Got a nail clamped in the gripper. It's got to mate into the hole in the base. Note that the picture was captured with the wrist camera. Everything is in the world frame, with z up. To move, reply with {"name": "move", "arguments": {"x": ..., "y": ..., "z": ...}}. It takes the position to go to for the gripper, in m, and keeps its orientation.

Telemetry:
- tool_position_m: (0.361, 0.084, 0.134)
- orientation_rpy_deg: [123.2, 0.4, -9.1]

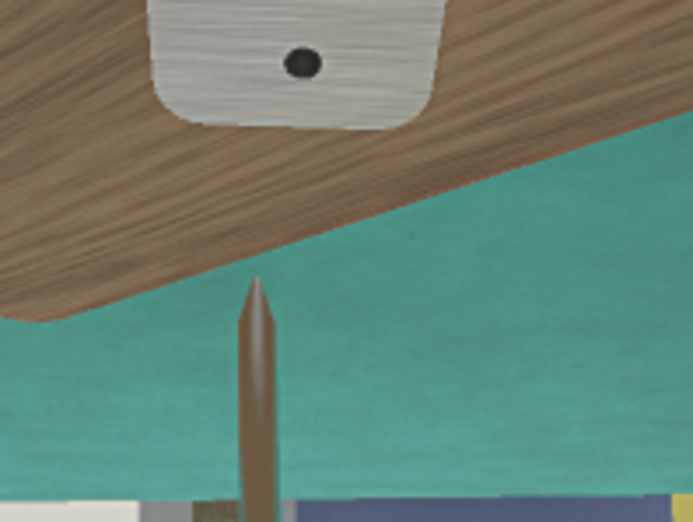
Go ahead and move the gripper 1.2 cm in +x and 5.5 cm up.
{"name": "move", "arguments": {"x": 0.373, "y": 0.084, "z": 0.189}}
